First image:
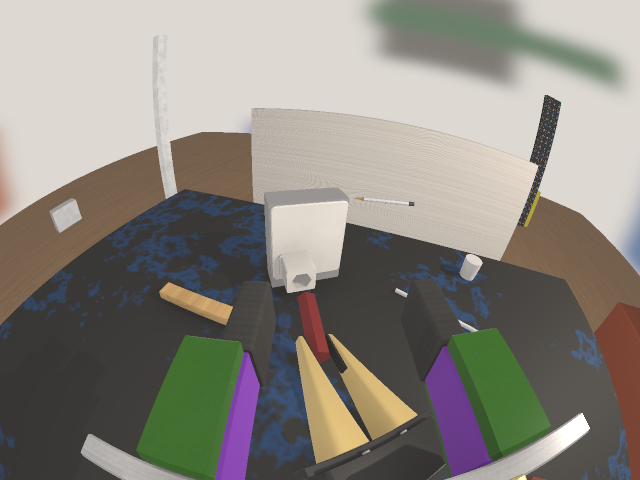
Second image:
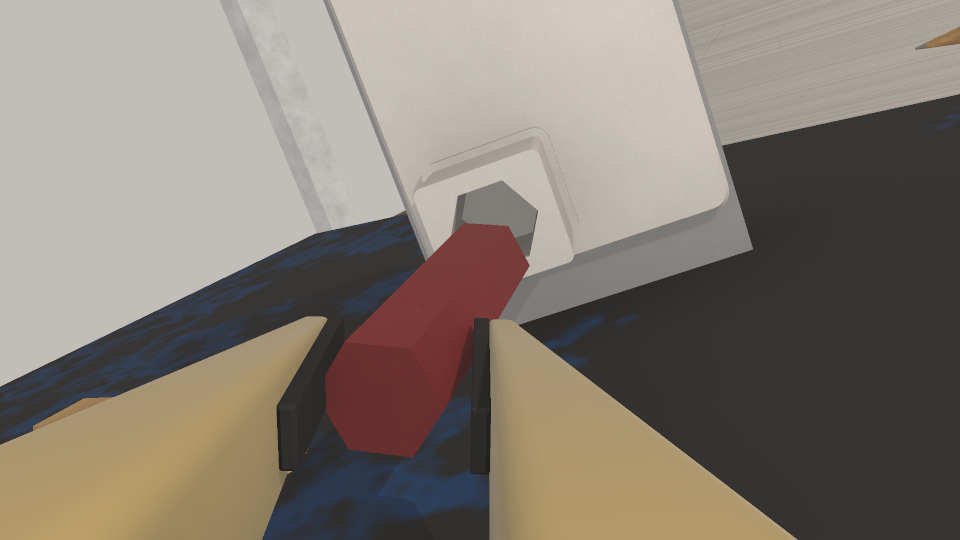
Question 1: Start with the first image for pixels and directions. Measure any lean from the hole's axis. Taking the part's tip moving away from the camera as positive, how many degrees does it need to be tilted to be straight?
-3°
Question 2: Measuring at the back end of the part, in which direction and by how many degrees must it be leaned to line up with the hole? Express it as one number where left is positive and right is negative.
-8°
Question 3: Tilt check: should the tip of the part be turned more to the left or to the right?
left
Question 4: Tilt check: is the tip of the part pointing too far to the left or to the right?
right
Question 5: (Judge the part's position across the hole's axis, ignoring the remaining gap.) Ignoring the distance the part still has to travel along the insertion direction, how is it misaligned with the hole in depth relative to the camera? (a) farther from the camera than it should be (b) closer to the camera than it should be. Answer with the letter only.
a
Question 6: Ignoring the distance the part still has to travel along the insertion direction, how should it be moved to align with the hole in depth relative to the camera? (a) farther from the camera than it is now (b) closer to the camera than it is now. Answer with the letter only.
b
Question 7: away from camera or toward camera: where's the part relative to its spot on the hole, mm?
away from camera, 2.1 mm
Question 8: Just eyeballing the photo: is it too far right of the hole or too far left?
It's too far left.
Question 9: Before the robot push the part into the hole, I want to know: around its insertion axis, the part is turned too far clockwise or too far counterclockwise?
Too far clockwise
